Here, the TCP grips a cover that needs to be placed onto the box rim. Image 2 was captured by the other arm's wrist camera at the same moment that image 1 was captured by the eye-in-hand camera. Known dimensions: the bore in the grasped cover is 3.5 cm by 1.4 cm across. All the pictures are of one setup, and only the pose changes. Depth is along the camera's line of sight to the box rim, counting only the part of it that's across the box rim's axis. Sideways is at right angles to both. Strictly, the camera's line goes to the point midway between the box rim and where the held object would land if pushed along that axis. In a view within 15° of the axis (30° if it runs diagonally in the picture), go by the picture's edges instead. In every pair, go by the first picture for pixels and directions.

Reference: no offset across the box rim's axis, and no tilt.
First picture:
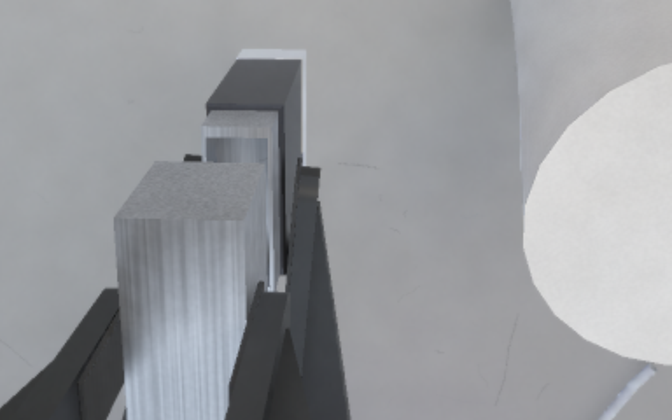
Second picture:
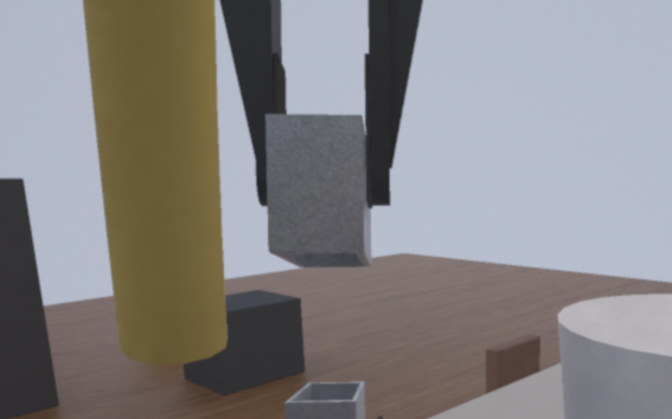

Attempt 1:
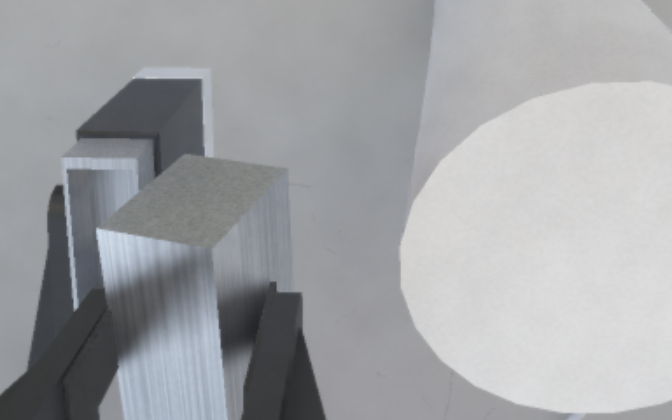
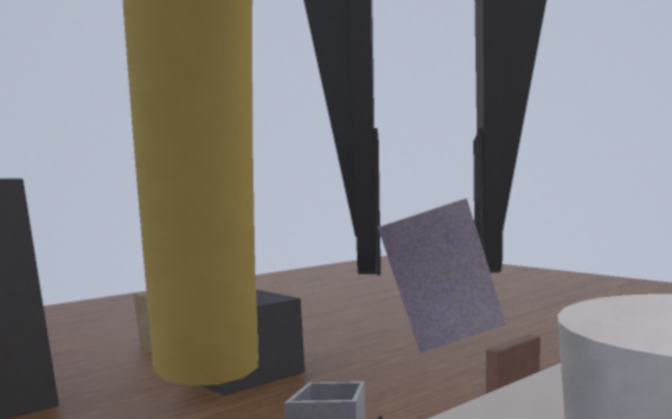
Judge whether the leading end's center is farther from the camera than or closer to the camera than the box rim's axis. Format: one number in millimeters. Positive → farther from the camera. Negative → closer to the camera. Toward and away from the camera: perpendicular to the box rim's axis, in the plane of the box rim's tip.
-15.3
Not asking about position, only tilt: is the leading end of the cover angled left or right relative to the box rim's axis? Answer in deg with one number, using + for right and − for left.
12
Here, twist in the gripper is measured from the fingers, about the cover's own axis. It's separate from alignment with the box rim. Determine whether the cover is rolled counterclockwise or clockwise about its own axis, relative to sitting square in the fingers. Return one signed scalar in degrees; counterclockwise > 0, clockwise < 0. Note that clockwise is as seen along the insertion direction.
1
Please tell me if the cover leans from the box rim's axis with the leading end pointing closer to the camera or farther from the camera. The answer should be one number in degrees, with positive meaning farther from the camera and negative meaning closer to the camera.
-16
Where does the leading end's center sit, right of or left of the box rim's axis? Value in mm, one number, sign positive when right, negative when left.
21.8

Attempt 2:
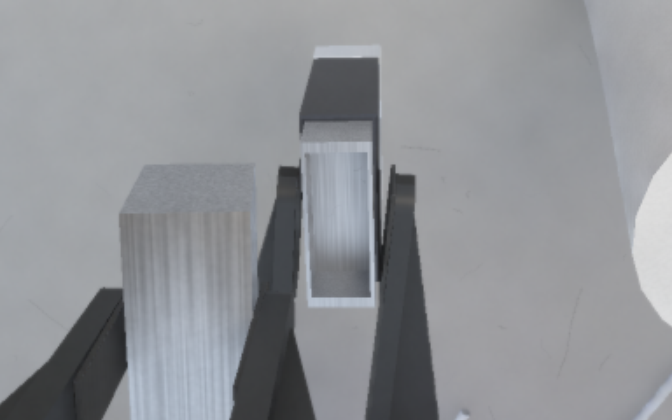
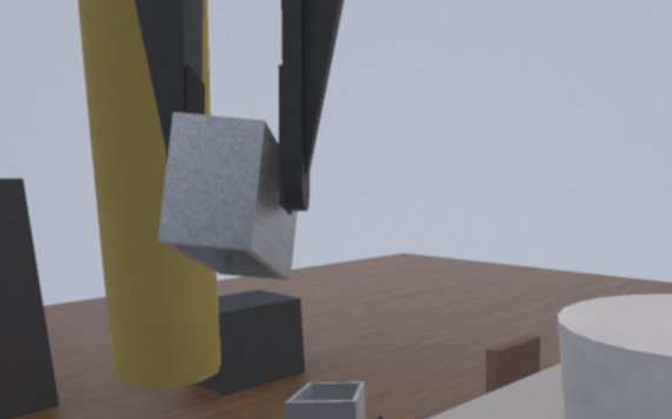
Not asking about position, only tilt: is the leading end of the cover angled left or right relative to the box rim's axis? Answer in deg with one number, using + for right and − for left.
-4
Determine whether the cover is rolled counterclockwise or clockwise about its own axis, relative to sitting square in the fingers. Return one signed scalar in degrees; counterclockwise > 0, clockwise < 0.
0
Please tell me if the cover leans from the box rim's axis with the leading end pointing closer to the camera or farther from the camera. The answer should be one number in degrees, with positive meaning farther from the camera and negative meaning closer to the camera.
7
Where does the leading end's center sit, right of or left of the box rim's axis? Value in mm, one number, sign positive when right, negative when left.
-20.7

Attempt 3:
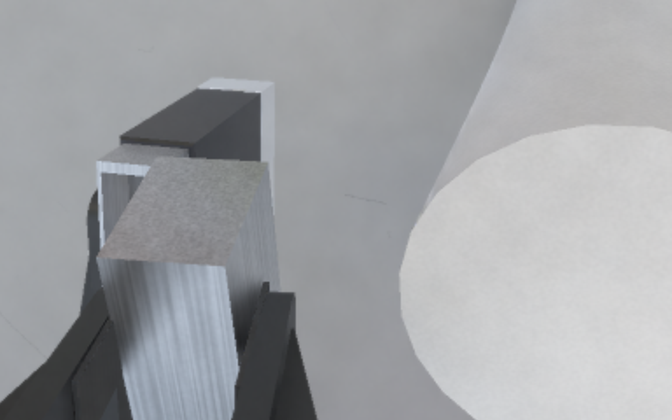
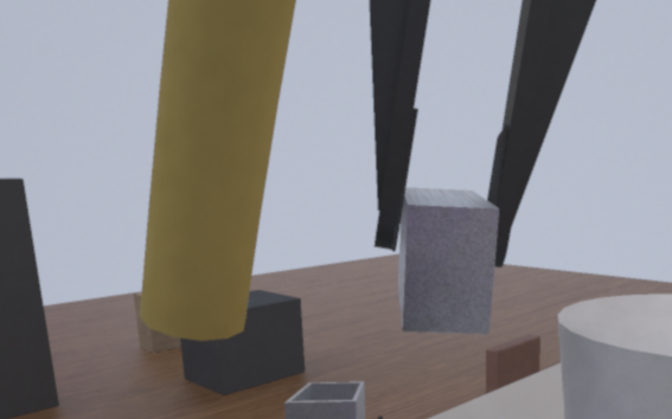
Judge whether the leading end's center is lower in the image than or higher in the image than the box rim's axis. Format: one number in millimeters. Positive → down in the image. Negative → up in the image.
-8.0
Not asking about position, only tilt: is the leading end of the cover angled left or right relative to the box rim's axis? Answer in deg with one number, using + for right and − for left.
-2
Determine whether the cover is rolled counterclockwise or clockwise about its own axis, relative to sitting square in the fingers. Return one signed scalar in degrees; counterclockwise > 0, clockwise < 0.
2
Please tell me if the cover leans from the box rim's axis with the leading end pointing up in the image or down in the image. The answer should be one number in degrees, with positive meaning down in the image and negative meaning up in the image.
-16
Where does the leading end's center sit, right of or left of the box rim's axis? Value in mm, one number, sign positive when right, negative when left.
23.9
